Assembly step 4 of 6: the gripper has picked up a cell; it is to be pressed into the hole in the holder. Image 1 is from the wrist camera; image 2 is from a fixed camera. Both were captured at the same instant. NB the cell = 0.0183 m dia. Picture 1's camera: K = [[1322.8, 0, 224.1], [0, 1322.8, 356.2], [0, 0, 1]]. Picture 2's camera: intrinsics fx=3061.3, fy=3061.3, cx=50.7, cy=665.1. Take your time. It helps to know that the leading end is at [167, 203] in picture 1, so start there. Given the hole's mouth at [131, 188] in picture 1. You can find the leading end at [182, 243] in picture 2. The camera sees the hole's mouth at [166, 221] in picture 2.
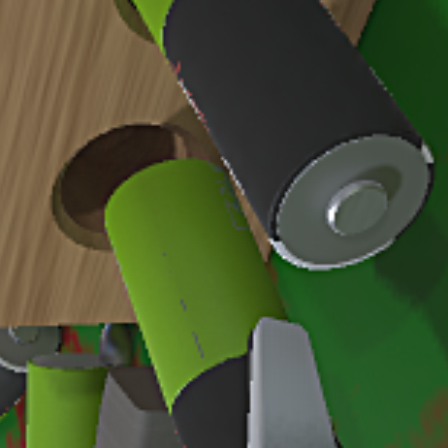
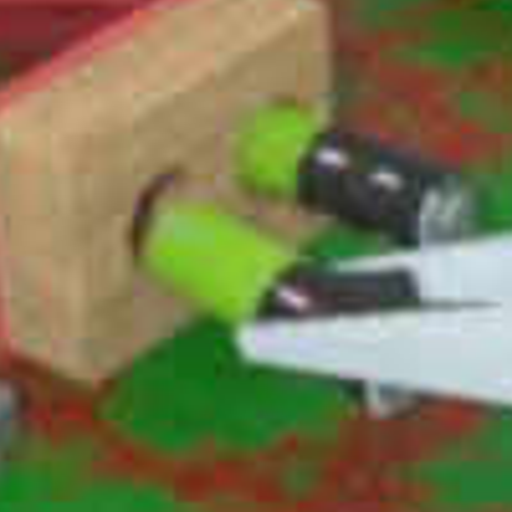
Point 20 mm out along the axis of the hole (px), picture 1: [179, 286]
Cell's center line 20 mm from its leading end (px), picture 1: [211, 317]
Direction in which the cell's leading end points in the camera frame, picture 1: [-0.31, -0.80, 0.51]
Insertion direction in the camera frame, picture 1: [-0.35, -0.71, 0.61]
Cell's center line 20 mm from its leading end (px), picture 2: [248, 281]
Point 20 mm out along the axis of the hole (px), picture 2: [242, 251]
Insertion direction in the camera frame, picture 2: [-0.72, -0.38, 0.57]
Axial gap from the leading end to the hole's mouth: 3.5 mm
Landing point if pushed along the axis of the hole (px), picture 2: [169, 238]
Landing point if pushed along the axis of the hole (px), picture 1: [159, 187]

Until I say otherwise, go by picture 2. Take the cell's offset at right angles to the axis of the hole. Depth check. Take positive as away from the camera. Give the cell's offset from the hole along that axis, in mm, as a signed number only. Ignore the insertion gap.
+2.9

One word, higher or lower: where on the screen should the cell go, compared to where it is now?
higher

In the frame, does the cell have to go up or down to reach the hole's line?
It has to go up in the frame.

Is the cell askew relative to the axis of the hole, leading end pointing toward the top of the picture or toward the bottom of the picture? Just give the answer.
Up

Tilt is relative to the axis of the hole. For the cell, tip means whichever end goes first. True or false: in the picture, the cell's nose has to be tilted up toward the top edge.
False

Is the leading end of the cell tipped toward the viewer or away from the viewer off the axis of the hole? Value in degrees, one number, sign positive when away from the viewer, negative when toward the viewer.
6

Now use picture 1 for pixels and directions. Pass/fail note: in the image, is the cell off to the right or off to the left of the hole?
Off to the right
